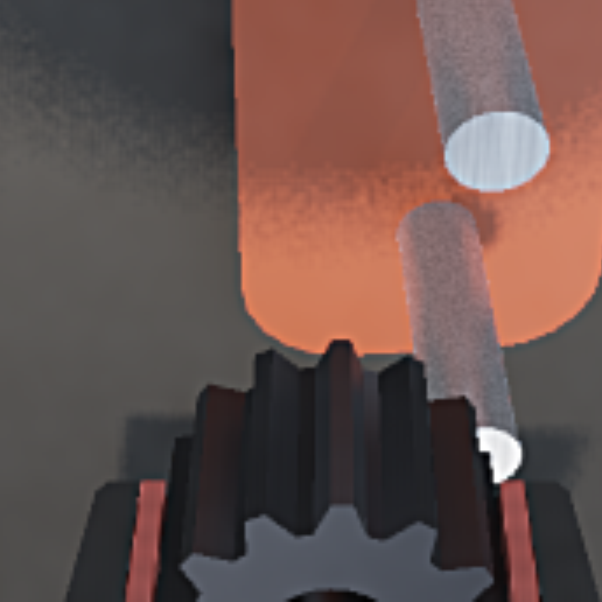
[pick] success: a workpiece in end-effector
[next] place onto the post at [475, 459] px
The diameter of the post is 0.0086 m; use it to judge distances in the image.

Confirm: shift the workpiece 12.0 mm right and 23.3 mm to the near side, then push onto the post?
No. That move goes the wrong way. Swing the workpiece's back end 3° right and 9° to the far side, pivoting on its leading end. Move the workpiece 12.0 mm right and 23.3 mm to the far side. Then slide it straight on.
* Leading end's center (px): x=331, y=467
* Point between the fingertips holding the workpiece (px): x=332, y=500
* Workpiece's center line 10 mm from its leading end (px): x=331, y=576

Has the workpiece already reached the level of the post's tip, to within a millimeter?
No
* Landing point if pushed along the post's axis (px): x=318, y=300
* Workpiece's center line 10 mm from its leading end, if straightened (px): x=341, y=589
